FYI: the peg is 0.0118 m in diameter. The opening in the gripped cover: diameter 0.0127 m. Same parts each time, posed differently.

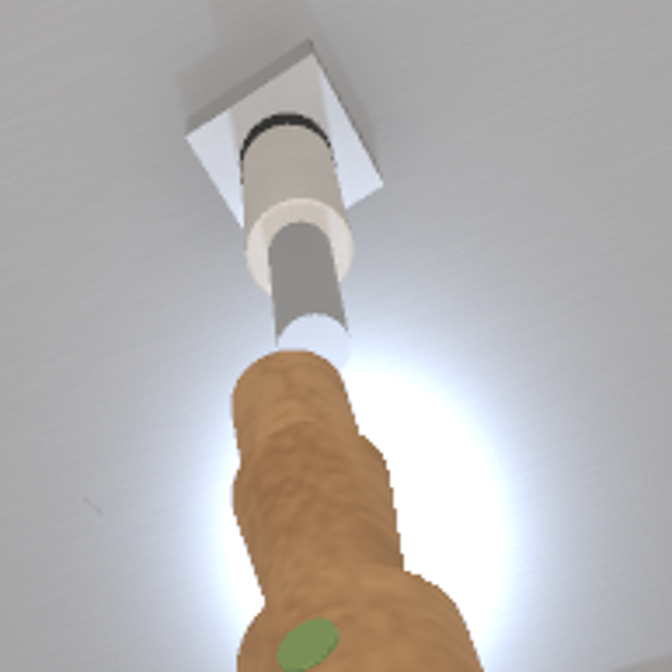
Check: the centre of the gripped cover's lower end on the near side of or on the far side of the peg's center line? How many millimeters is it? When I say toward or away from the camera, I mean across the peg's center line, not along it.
5.9 mm to the near side
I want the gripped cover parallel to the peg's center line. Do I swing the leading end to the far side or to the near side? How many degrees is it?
1° to the far side
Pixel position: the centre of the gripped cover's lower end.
x=289, y=402
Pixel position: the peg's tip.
x=314, y=349
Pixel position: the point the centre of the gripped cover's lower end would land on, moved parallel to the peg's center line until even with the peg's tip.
x=280, y=318

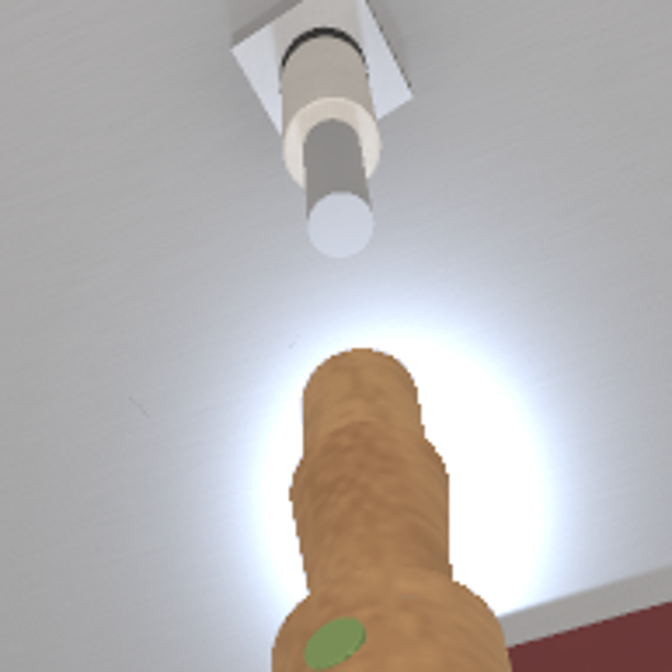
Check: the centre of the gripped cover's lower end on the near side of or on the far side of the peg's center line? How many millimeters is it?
0.0 mm
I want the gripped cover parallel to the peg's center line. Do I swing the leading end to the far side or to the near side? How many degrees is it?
0°
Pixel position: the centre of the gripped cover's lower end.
x=359, y=401
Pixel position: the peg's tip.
x=340, y=225
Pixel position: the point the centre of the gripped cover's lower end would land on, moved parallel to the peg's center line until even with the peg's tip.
x=339, y=225

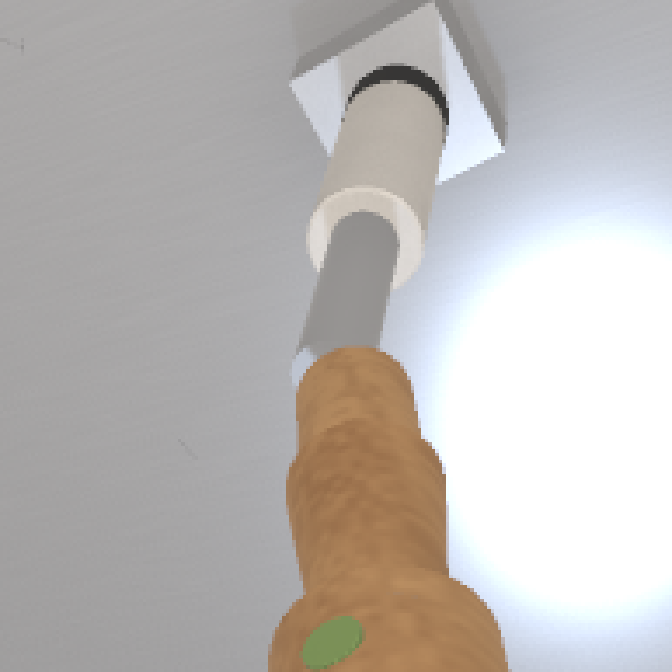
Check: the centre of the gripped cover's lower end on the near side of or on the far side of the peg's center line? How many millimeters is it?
2.3 mm to the near side
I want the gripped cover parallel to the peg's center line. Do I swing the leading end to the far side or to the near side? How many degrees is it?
7° to the near side
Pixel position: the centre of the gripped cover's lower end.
x=354, y=399
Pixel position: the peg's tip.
x=331, y=376
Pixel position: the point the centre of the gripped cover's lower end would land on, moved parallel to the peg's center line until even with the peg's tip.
x=361, y=369

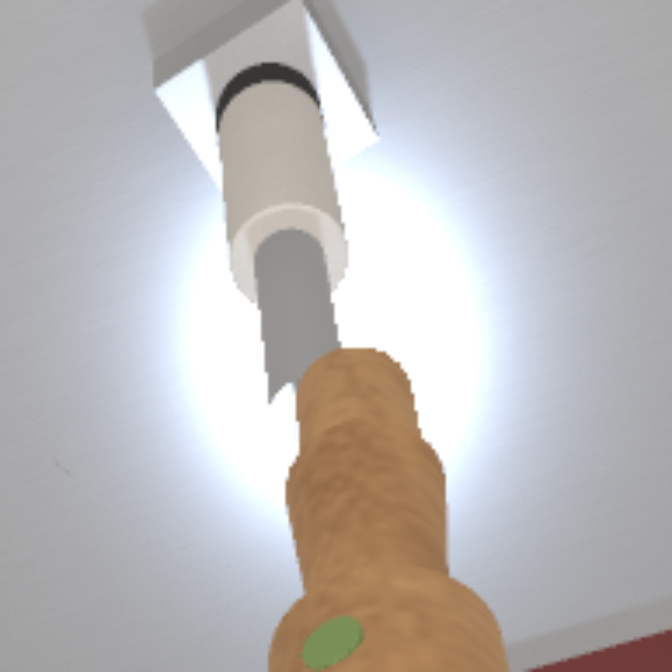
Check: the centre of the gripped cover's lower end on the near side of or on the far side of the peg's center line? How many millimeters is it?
1.8 mm to the near side
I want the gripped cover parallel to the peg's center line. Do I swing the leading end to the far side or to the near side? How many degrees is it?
9° to the near side
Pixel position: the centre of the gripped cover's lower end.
x=354, y=399
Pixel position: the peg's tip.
x=310, y=411
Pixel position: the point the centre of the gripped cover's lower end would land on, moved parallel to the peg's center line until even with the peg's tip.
x=353, y=393

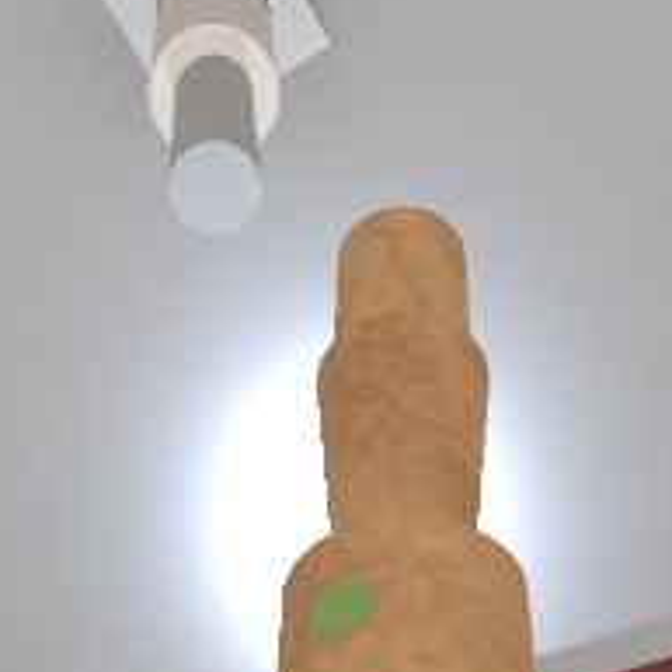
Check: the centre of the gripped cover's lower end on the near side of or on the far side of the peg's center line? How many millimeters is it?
12.8 mm to the far side
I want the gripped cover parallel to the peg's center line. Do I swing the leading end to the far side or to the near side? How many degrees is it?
12° to the far side
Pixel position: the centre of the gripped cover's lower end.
x=401, y=262
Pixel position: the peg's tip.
x=215, y=189
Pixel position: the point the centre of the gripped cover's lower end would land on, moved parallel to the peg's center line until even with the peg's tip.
x=399, y=255

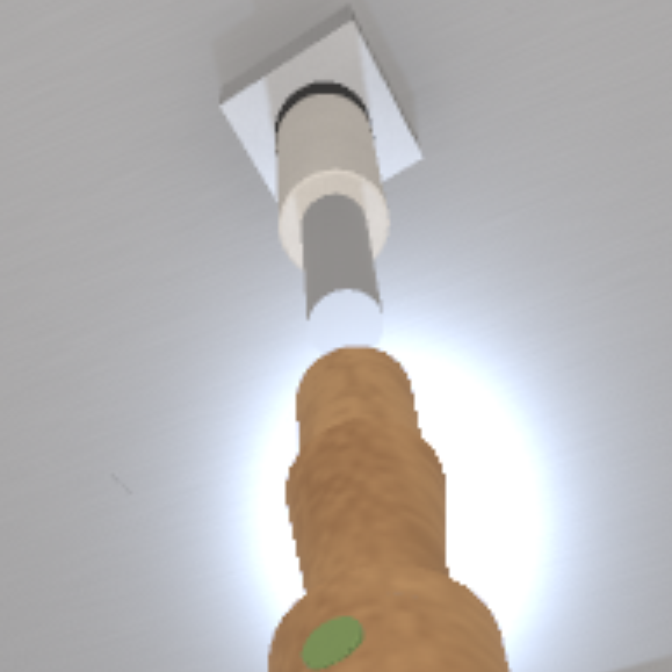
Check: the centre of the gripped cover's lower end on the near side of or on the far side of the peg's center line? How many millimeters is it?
0.0 mm
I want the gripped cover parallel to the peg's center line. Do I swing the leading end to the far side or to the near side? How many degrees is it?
0°
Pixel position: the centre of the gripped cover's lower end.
x=354, y=399
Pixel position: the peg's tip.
x=345, y=326
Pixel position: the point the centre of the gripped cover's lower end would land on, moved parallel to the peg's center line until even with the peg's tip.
x=345, y=326

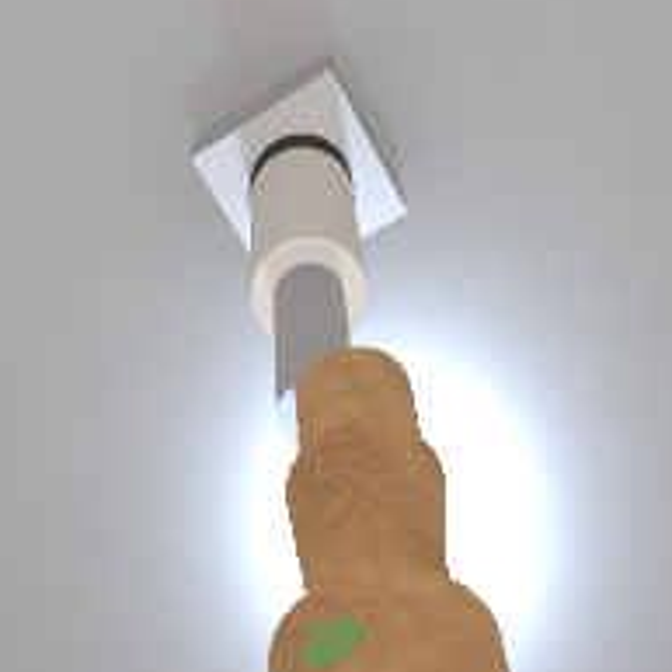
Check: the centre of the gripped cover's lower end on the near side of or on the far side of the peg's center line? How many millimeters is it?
2.2 mm to the near side
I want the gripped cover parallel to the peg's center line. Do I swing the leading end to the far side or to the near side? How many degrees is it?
0°
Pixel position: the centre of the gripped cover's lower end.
x=354, y=399
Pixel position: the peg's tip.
x=317, y=416
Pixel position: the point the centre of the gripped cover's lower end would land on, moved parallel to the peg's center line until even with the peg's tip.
x=354, y=397

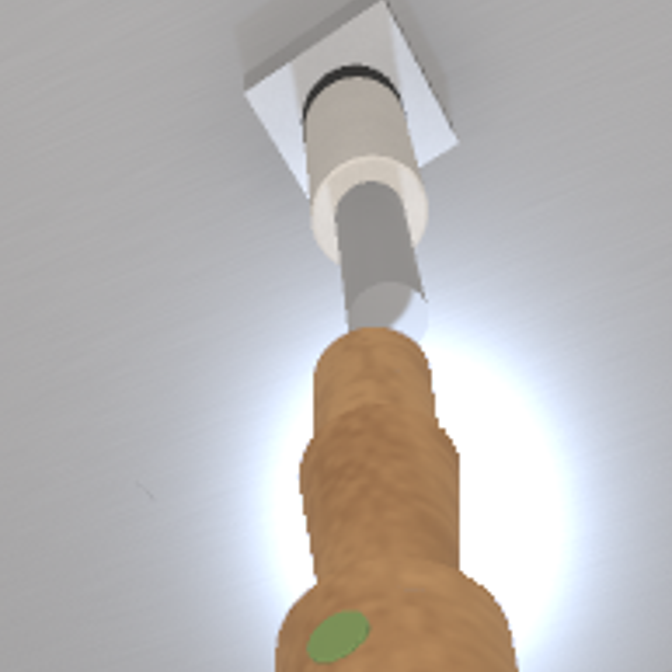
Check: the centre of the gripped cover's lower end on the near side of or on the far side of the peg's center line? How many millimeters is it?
2.8 mm to the far side
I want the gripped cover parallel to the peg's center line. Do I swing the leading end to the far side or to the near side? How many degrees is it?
1° to the far side
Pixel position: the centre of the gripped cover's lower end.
x=372, y=380
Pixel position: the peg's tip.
x=388, y=321
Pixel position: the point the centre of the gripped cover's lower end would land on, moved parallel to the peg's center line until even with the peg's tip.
x=366, y=343
